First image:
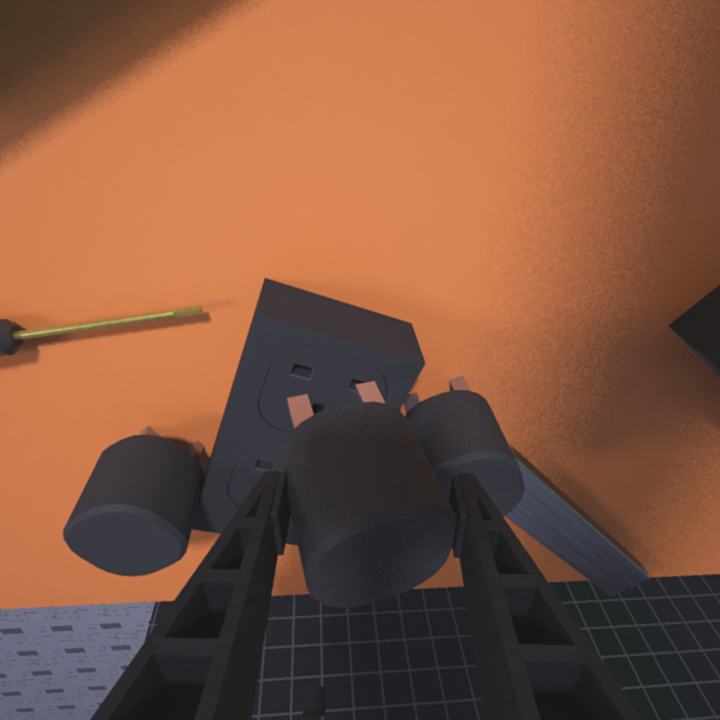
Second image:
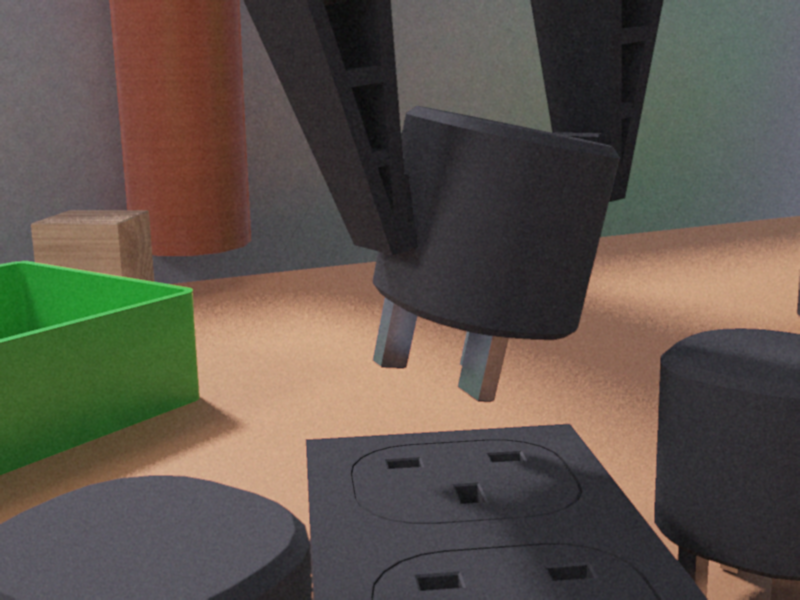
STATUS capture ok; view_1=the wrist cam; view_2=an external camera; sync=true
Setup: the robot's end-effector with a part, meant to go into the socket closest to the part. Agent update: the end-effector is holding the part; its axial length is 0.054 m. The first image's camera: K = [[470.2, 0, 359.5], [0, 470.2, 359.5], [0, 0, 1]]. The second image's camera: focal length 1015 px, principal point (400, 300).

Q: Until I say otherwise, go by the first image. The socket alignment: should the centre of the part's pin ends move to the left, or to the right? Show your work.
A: Leading end at (332, 413), socket at (322, 399)
Gap along the axis ≈ 17.4 mm
Pushed straight in, it lands at (330, 381)
Its miss has a component of 8.4 px to the right
Scale that way ≈ 2.74 px/mm
Offset = 8.4 / 2.74 = 3.1 mm
So: left
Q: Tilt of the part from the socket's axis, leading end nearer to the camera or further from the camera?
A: nearer
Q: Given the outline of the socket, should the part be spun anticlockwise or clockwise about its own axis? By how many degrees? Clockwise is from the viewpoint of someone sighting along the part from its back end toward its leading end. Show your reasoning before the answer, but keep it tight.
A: Across its leading end, its midline runs from (290, 422) to (373, 405)
Matched to the socket, that would run from (291, 410) to (369, 416)
So it's rolled about 22° anticlockwise
So: 22° clockwise
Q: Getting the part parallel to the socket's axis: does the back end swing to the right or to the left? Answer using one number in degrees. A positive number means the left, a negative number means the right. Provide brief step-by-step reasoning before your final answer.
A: Leading end at (332, 413)
50 mm back along its center line: (380, 551)
If it were straight, that would be at (340, 549)
The difference has a component of 41.4 px to the right
At about 4.02 px/mm, that's 41.4 / 4.02 = 10.3 mm
Its back end leans asin(10.3 / 50) = 12° that way, so its leading end points to the left
So: 12
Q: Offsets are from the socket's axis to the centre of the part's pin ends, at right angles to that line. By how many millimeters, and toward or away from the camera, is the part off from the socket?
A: 7.8 mm toward the camera.
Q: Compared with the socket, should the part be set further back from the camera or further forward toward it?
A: Further back
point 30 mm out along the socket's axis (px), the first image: (324, 459)
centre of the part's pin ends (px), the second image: (455, 383)
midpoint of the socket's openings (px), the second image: (463, 477)
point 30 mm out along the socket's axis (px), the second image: (462, 335)
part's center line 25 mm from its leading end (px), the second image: (481, 266)
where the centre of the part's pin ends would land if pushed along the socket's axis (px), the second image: (456, 461)
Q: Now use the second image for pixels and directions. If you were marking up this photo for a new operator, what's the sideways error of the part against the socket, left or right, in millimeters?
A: Left, 1.4 mm
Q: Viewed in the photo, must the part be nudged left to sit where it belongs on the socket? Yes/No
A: No
